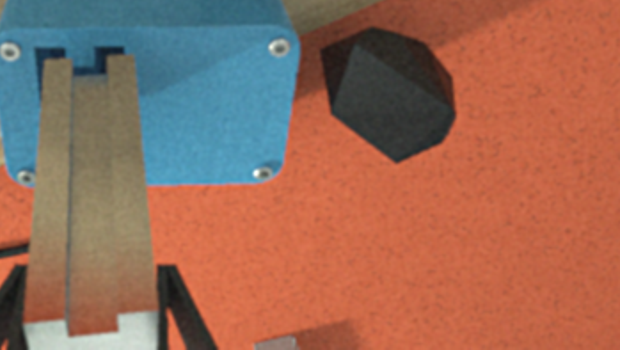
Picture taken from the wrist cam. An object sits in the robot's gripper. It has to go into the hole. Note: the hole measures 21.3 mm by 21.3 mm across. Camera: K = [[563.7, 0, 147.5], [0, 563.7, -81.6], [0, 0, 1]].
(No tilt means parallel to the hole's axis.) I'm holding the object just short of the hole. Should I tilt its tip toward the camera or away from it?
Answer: Away from the camera.
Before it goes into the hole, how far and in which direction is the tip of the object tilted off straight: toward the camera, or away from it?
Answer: 7° toward the camera
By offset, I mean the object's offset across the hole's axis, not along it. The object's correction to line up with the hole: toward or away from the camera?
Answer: Away
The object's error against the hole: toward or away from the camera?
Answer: Toward
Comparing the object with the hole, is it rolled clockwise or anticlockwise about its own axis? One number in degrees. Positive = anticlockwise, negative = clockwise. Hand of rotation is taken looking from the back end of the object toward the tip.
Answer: 0
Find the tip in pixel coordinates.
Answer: [91, 87]
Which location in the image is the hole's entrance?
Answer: [81, 81]
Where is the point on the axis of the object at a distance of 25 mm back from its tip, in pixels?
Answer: [92, 187]
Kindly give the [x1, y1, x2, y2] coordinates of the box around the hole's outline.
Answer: [34, 46, 125, 115]
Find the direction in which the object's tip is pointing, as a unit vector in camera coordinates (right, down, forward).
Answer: [-0.09, -0.55, 0.83]
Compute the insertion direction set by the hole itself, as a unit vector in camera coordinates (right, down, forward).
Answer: [-0.02, -0.43, 0.90]
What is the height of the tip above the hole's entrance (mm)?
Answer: 4
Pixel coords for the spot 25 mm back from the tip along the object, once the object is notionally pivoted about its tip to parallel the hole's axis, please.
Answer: [82, 176]
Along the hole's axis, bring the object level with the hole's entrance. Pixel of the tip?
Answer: [92, 74]
